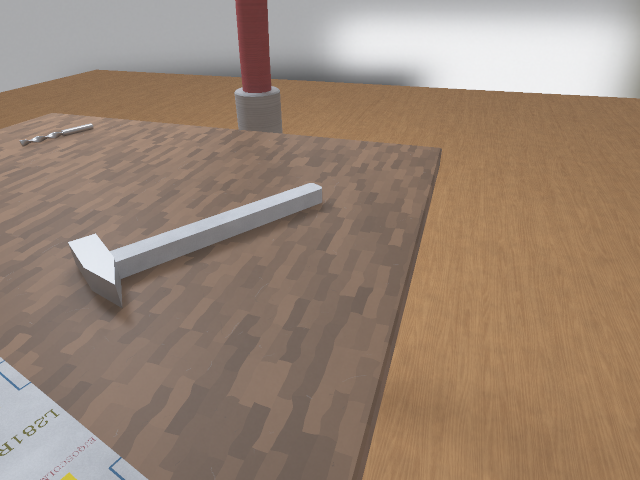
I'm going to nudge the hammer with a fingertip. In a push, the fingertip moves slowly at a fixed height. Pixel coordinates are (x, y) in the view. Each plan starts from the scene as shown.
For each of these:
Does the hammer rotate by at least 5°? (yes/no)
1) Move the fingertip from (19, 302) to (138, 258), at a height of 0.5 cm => no
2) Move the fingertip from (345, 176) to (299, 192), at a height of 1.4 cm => no
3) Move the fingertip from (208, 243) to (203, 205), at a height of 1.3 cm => yes
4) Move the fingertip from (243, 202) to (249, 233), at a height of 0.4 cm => yes
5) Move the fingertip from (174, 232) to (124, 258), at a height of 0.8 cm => yes
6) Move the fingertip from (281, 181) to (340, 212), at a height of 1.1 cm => yes
